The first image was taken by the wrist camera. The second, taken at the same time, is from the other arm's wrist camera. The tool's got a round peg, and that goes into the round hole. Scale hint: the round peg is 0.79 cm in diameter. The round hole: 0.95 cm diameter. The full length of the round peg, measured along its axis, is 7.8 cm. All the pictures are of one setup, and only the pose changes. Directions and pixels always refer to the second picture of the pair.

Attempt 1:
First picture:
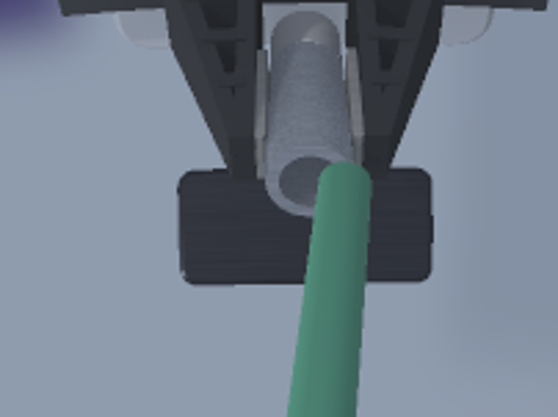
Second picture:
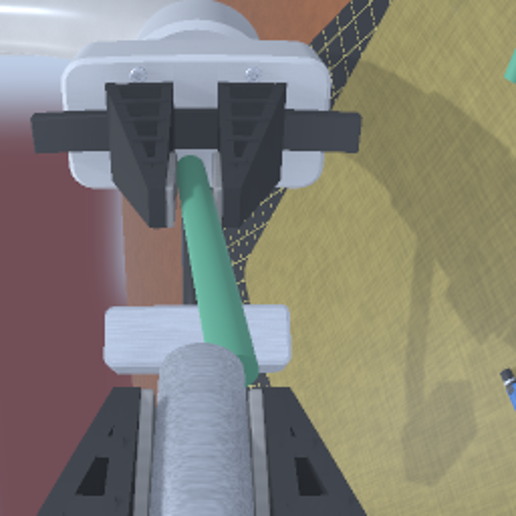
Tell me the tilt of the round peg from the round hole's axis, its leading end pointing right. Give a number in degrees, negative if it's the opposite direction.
+6
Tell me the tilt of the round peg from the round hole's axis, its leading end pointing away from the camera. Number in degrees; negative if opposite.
0
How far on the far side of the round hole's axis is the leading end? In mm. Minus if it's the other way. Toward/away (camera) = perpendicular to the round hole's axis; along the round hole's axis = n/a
+0.4
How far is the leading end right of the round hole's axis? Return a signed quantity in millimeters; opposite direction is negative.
+5.2
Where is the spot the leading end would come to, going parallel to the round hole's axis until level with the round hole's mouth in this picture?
(234, 375)

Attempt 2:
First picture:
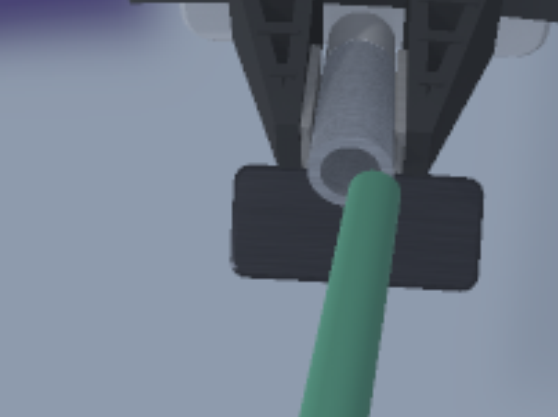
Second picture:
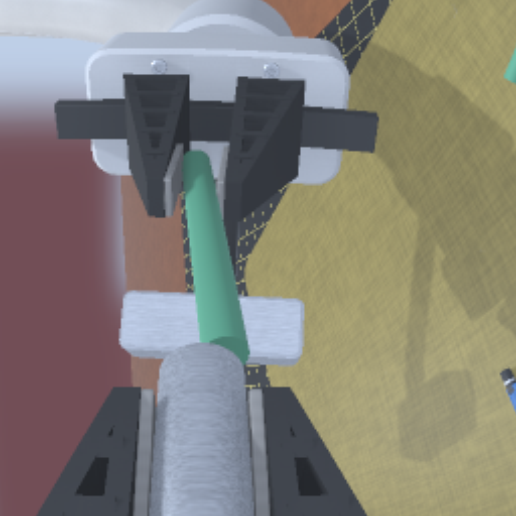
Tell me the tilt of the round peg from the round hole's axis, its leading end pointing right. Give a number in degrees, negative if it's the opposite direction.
+4
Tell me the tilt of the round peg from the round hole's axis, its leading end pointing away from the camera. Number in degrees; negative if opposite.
0
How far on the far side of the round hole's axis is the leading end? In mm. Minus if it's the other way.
+0.2
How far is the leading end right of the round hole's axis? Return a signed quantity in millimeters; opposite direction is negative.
+3.9
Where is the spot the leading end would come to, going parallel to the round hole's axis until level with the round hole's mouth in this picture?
(226, 375)

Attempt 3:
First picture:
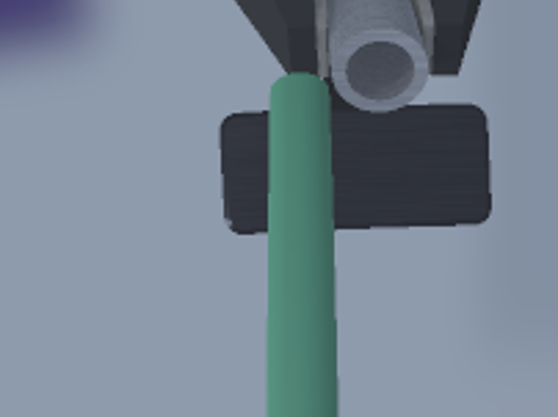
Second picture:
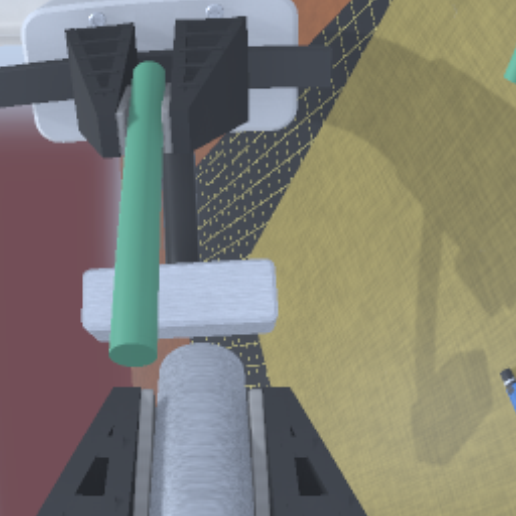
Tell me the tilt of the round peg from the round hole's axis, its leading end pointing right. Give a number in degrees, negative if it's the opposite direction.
+3
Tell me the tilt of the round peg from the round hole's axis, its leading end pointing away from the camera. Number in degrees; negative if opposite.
+19
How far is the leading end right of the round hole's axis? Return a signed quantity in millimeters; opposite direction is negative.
-11.1
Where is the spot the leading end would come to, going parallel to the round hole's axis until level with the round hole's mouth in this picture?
(131, 372)
